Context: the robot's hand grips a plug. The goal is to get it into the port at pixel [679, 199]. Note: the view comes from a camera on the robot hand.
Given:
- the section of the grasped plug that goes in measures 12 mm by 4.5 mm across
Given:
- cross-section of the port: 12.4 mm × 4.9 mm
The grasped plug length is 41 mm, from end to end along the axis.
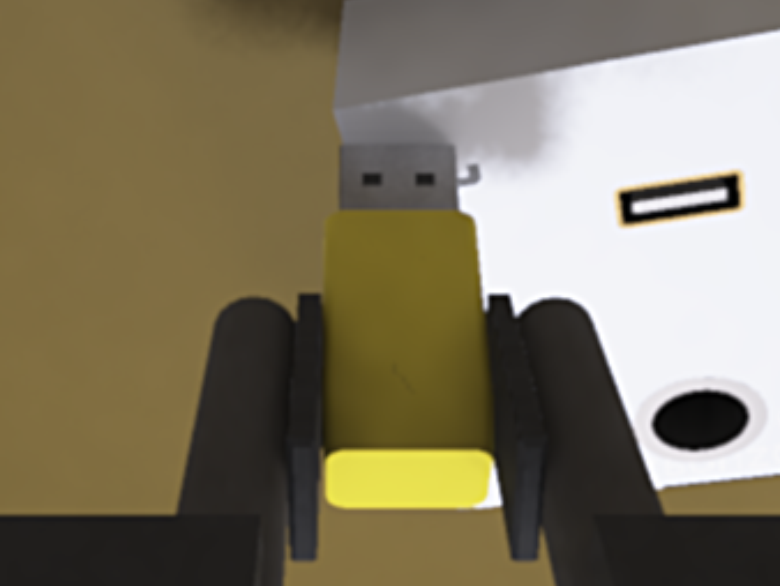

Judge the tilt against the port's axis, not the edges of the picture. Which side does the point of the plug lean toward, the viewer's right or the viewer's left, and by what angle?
The viewer's left, 3°

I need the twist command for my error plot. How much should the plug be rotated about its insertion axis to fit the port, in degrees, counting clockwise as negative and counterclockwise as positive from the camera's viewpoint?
14°

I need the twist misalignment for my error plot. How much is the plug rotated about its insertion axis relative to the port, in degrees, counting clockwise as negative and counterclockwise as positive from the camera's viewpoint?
-14°

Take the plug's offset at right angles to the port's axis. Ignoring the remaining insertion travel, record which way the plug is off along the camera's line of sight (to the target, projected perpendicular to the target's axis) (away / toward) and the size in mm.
Toward, 9 mm

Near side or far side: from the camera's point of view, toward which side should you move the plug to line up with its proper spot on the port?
Far side

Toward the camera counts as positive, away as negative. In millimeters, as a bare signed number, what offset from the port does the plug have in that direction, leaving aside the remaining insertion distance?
9

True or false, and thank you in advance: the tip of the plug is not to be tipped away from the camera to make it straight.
False

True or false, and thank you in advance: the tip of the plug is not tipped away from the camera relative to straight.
True

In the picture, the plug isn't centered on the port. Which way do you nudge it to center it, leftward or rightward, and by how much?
Rightward, 29 mm

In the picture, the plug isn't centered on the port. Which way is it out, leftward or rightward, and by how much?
Leftward, 29 mm

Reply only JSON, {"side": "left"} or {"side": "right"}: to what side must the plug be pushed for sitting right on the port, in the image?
{"side": "right"}
